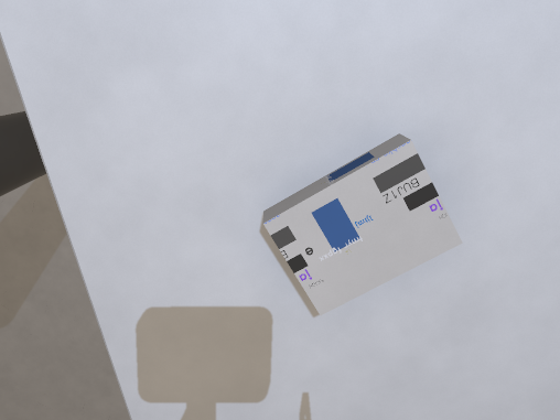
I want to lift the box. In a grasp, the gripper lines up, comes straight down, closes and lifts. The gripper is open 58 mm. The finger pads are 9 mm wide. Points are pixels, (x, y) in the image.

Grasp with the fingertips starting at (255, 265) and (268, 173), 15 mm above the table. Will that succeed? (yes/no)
no
